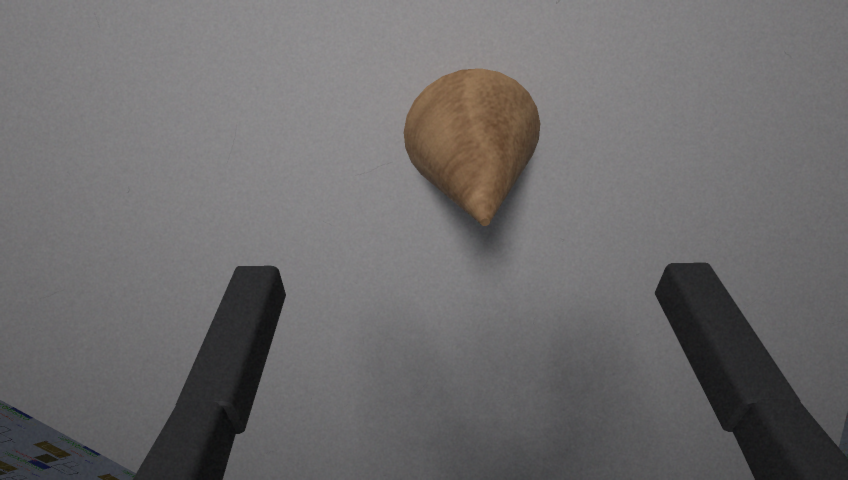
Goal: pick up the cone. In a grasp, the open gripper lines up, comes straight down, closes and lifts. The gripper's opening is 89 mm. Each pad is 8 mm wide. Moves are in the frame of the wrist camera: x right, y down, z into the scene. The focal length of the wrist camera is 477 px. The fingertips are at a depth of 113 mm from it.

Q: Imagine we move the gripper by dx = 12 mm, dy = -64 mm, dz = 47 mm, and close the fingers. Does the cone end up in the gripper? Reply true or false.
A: false

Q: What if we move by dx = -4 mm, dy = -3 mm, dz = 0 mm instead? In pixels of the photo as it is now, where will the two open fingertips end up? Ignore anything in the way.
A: (264, 267) and (640, 264)

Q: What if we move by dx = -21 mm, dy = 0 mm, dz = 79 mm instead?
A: (289, 264) and (510, 262)

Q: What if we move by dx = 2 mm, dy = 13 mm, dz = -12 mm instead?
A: (276, 349) and (696, 346)
